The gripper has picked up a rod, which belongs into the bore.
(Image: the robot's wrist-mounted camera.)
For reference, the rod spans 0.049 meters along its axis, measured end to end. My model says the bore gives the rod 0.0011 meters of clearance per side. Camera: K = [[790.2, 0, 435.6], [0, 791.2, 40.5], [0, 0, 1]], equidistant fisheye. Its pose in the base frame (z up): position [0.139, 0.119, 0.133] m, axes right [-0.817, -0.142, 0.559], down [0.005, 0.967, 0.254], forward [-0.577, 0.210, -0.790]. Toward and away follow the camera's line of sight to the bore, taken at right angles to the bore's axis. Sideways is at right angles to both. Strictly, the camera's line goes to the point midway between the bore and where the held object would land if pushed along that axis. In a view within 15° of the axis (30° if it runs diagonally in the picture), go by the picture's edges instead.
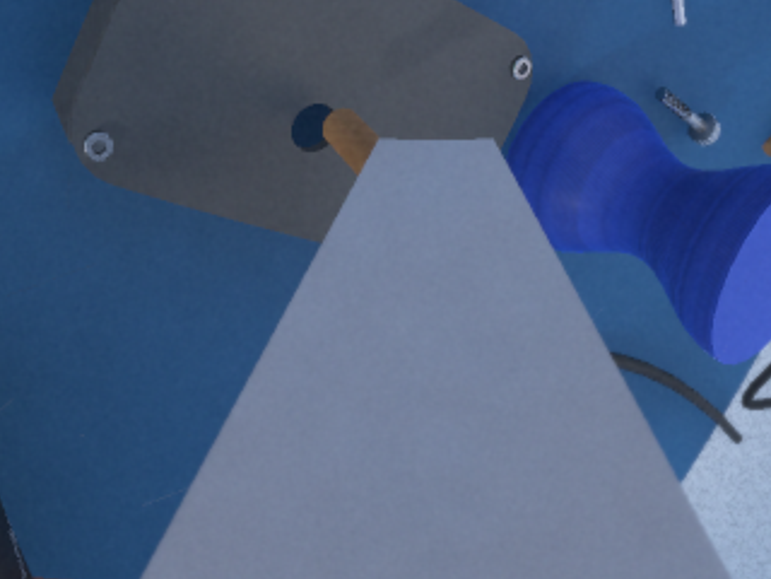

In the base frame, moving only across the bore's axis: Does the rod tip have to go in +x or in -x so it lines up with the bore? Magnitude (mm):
+x, 0.4 mm
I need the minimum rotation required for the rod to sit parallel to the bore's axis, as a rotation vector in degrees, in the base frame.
[7, -1, 0]
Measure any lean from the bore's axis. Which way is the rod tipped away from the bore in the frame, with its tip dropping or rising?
rising
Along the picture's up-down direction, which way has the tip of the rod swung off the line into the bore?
Upward
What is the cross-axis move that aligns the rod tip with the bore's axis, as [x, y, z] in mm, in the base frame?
[0.4, 3.2, 0.0]
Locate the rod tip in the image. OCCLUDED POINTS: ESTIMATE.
(340, 126)
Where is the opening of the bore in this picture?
(314, 128)
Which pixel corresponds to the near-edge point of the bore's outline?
(297, 114)
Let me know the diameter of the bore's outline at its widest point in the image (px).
51 px
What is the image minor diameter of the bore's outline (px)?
43 px
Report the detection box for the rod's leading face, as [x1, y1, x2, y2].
[322, 108, 358, 143]
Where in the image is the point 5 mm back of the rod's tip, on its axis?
(354, 140)
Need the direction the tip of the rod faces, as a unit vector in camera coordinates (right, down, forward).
[-0.52, -0.37, 0.77]
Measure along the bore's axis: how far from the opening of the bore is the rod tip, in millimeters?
7.8 mm
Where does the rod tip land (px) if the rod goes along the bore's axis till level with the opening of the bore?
(319, 109)
